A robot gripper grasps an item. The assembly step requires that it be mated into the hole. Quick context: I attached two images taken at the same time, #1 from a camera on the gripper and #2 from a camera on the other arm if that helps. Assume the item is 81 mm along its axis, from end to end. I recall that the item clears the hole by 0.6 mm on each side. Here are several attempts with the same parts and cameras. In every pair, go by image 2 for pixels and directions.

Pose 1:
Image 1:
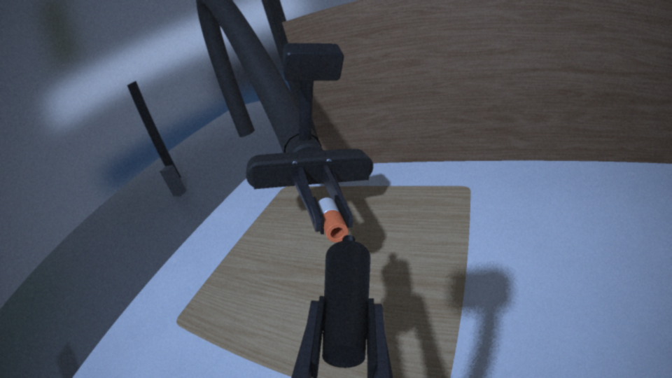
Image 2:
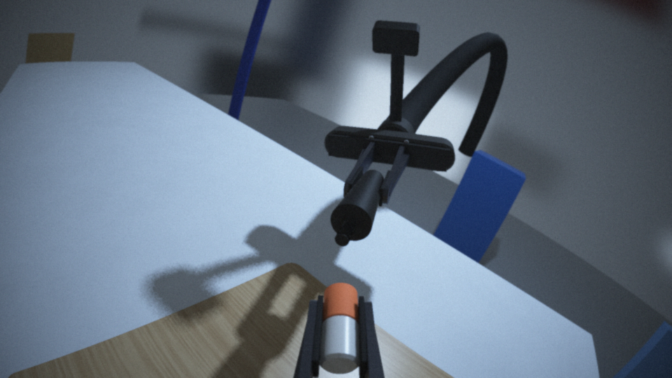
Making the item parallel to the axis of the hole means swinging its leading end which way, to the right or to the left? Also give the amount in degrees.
17 deg right
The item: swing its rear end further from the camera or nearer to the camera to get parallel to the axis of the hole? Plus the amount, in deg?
0 deg
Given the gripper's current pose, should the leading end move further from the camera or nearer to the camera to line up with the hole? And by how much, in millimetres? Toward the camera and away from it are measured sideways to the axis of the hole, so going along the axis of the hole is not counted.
12.8 mm further
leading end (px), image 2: (341, 240)
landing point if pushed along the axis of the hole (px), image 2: (341, 274)

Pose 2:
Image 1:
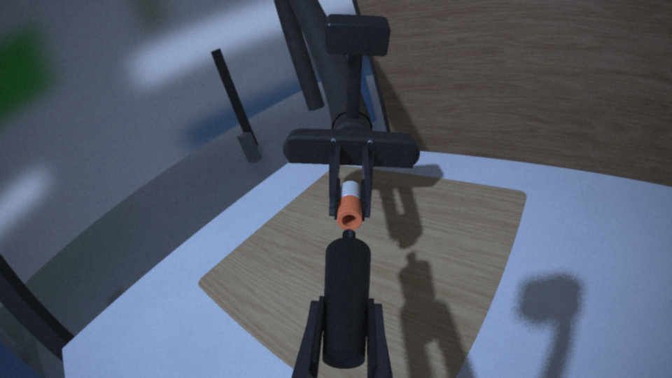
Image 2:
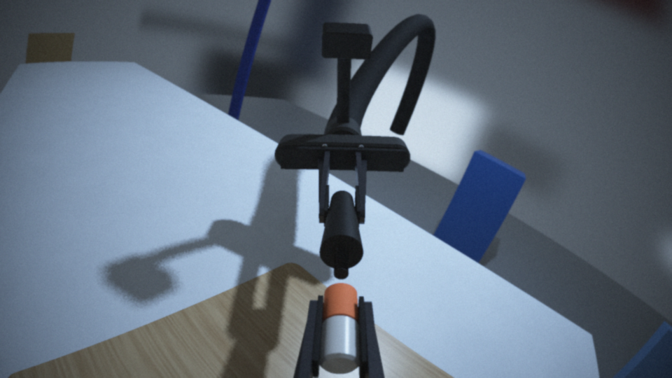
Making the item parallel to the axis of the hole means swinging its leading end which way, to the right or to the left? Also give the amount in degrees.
0 deg
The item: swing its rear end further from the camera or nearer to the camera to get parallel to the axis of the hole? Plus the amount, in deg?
0 deg
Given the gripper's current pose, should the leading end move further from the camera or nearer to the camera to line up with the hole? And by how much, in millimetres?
0.5 mm further
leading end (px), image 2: (341, 274)
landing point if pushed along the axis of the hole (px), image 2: (340, 293)

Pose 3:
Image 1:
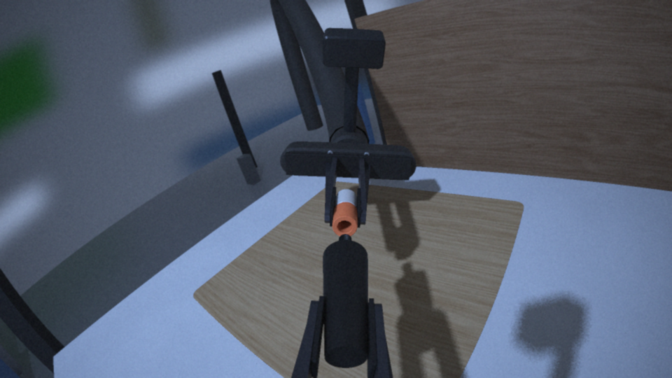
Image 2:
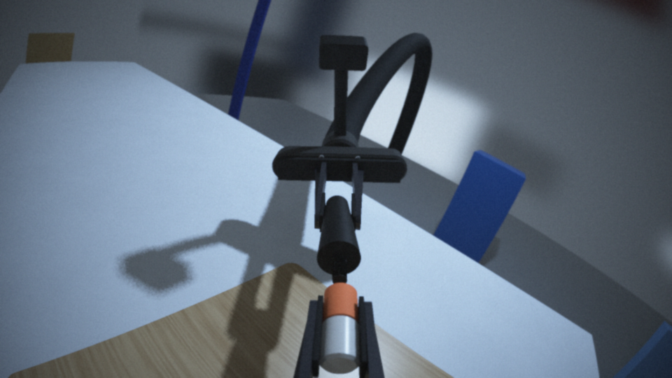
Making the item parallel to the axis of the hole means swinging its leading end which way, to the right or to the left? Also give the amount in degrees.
2 deg left
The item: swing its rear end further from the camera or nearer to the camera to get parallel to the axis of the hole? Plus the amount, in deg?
0 deg
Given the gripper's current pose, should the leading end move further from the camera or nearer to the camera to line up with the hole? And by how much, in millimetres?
1.5 mm nearer
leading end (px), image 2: (339, 281)
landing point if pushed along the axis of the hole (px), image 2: (339, 296)

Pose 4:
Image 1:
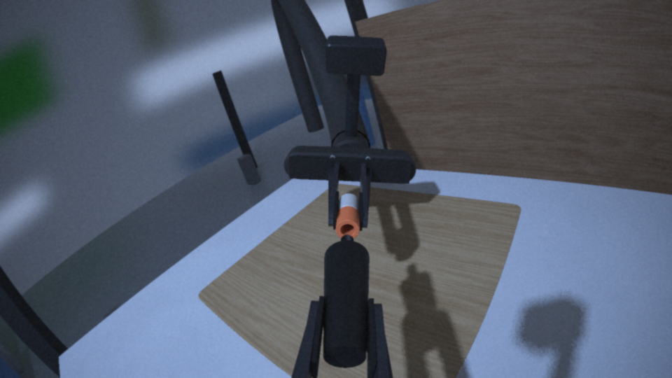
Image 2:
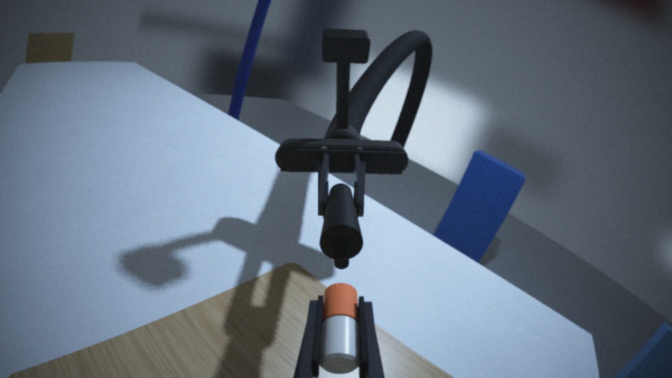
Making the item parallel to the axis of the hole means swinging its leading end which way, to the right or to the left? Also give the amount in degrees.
1 deg left
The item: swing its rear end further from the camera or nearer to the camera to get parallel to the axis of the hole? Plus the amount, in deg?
0 deg
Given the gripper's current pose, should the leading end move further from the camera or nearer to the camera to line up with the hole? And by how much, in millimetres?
4.5 mm further
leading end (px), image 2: (341, 264)
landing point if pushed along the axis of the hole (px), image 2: (341, 287)

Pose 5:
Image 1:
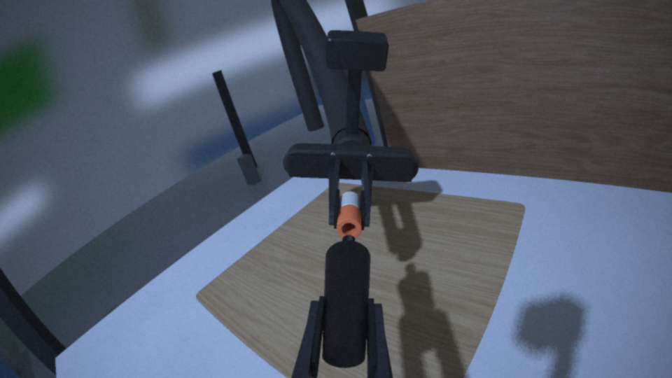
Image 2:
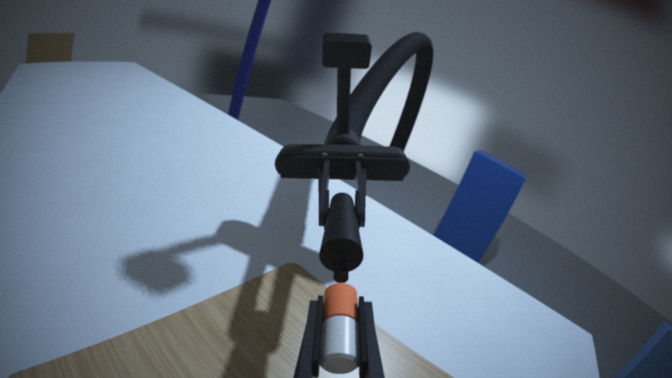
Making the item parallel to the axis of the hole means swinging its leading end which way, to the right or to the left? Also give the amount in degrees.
0 deg
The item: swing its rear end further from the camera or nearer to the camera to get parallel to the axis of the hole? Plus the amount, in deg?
0 deg
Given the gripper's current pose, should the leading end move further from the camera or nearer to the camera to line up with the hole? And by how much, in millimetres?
0.0 mm
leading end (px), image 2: (341, 278)
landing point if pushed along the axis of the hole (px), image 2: (340, 294)
